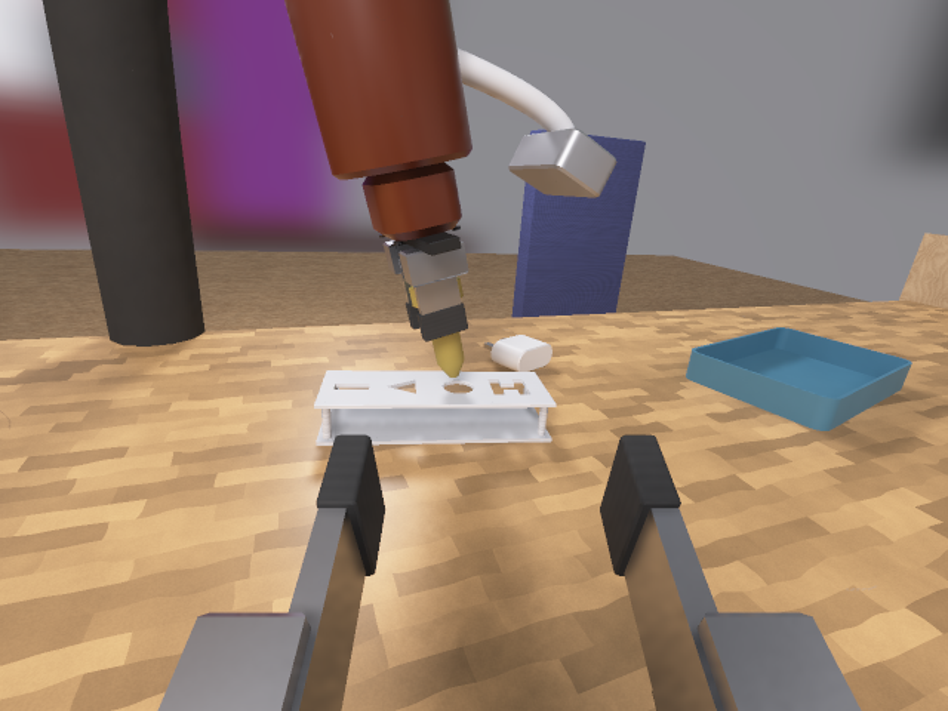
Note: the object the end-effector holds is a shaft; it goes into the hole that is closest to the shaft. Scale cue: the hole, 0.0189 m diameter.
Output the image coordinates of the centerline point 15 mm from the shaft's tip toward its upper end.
(449,354)
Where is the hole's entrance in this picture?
(458,386)
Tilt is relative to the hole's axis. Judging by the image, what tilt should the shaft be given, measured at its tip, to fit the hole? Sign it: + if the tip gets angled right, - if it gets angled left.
-14°
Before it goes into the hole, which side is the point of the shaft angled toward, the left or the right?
It's angled toward the right.
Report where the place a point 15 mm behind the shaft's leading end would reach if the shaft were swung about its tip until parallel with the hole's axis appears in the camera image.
(455,353)
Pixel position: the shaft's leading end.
(453,375)
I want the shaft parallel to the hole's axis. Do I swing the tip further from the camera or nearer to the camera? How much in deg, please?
4° nearer
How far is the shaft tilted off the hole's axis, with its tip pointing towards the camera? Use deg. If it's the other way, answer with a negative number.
-4
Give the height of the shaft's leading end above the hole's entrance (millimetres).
6
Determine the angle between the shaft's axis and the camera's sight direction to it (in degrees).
64
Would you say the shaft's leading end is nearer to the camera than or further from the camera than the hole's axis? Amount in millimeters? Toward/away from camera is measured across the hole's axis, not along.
Unclear from this view: probably between 1 mm nearer and 9 mm further. I'd look again from closer, or from another side.
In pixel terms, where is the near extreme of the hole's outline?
(458,392)
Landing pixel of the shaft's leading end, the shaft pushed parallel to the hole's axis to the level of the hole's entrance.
(453,384)
